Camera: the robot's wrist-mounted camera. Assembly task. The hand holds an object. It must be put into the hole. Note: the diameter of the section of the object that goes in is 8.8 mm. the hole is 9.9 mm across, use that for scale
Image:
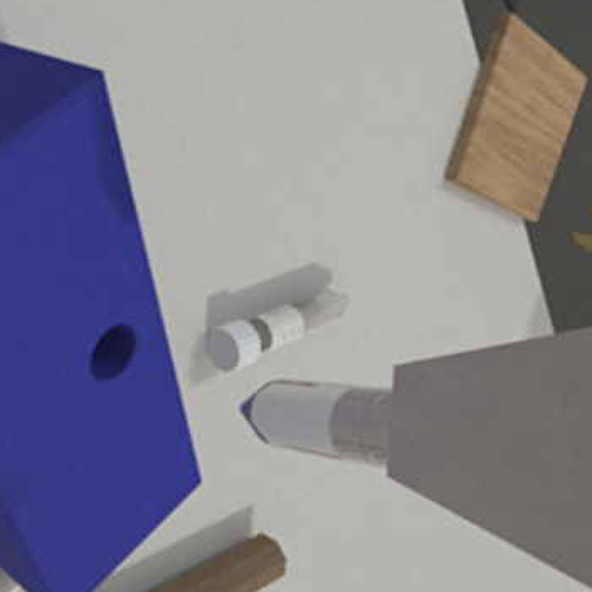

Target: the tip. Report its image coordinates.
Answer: (246, 408)

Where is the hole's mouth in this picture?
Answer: (114, 353)

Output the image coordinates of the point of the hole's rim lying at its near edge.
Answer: (97, 344)

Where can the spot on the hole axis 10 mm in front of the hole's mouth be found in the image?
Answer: (160, 380)

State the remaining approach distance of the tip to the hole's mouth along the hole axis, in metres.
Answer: 0.026 m

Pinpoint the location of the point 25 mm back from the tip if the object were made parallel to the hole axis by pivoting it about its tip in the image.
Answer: (415, 503)

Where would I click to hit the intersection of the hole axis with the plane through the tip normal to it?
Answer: (246, 430)

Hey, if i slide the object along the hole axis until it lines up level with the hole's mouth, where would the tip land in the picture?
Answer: (113, 333)

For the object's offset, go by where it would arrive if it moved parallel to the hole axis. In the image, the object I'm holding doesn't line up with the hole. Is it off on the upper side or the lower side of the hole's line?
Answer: upper

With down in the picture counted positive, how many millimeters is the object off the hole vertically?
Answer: -3 mm

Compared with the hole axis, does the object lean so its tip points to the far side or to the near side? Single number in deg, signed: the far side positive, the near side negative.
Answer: 32

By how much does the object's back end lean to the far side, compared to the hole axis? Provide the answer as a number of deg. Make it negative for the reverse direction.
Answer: -32

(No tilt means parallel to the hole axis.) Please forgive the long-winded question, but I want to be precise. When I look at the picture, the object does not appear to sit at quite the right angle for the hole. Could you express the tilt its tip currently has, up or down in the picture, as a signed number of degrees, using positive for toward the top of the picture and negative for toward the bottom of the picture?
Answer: -11°

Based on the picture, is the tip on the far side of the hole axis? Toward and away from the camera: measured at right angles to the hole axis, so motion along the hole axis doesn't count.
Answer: No

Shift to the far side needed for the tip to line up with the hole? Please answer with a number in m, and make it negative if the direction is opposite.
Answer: 0.003
